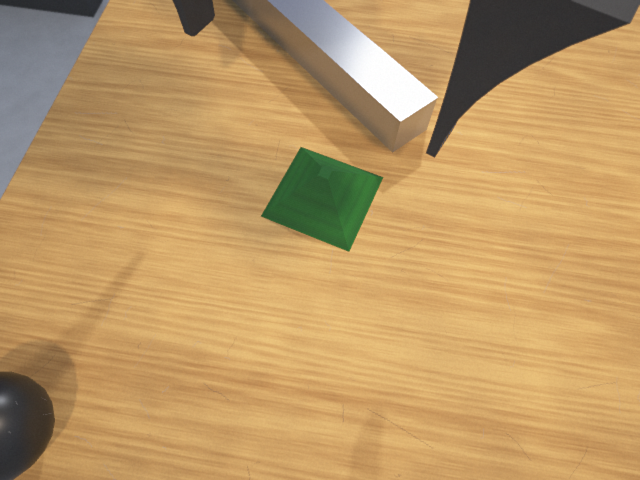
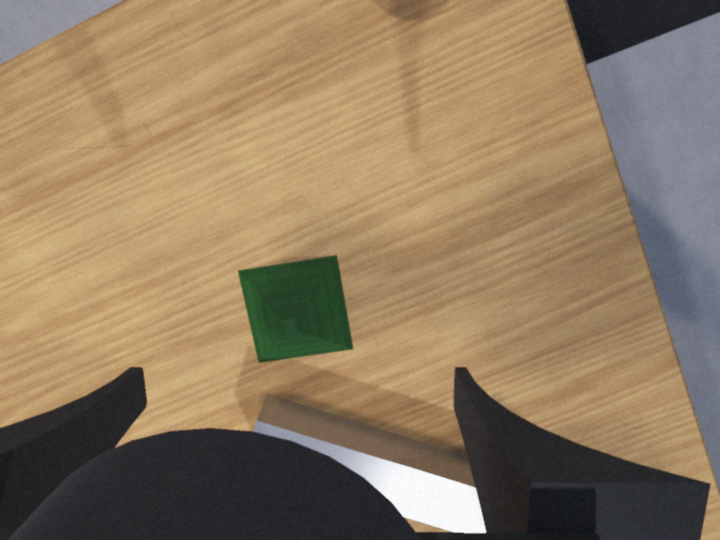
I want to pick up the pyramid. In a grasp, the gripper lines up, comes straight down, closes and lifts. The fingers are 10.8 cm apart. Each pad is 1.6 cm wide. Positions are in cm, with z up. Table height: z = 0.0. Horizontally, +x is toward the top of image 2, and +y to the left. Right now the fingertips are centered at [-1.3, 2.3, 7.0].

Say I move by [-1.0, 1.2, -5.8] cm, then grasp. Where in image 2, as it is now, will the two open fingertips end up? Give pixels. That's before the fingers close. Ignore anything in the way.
[176, 347] and [406, 347]

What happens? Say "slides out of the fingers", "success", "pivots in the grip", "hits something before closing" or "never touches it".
slides out of the fingers

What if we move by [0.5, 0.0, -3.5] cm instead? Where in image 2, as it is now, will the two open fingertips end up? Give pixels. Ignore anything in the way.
[181, 335] and [440, 335]

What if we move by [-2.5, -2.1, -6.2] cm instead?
[250, 373] and [473, 373]

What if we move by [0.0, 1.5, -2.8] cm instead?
[139, 353] and [405, 353]

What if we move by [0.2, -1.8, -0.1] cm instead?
[197, 379] and [506, 380]

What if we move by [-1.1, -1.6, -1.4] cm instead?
[206, 395] and [488, 396]

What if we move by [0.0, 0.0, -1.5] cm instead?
[163, 367] and [447, 367]
